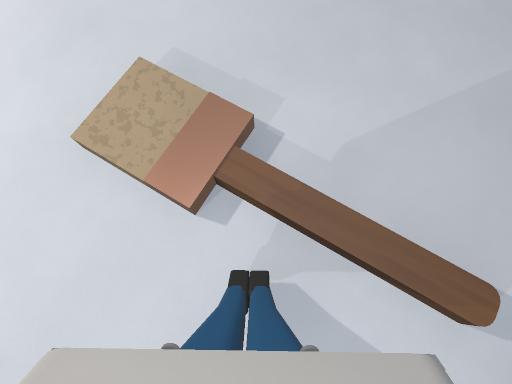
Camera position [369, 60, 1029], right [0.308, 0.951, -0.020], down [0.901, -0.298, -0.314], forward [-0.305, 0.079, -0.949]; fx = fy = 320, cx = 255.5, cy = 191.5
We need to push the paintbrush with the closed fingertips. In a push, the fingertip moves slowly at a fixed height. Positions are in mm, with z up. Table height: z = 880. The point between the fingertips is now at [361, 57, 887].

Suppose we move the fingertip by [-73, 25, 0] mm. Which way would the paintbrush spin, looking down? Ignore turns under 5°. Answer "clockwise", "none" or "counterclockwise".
counterclockwise

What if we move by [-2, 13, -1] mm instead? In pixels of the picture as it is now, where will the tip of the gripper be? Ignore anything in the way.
[276, 266]
